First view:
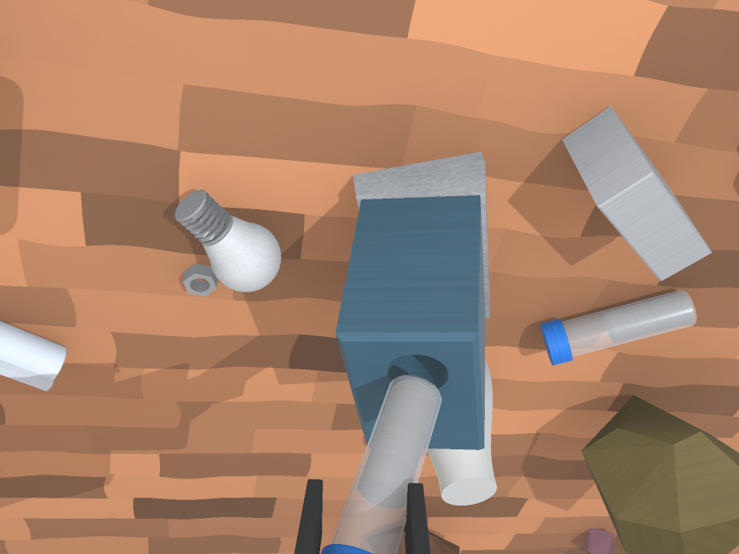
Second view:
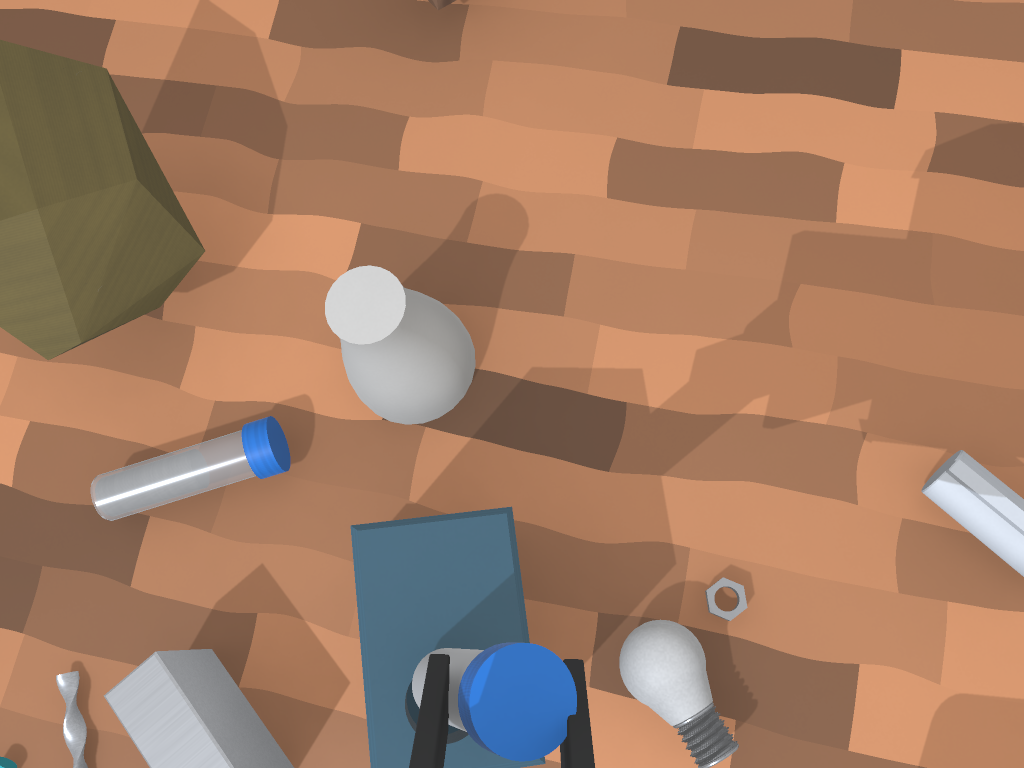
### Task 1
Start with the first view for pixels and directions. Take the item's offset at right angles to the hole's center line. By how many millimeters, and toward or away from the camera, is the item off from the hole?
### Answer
3.6 mm away from the camera.
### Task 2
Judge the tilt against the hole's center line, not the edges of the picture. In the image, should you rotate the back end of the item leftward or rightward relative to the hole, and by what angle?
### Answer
Rightward, 11°
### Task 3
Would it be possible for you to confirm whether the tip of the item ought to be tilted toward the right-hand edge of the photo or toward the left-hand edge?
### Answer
It ought to be tilted toward the left-hand edge.
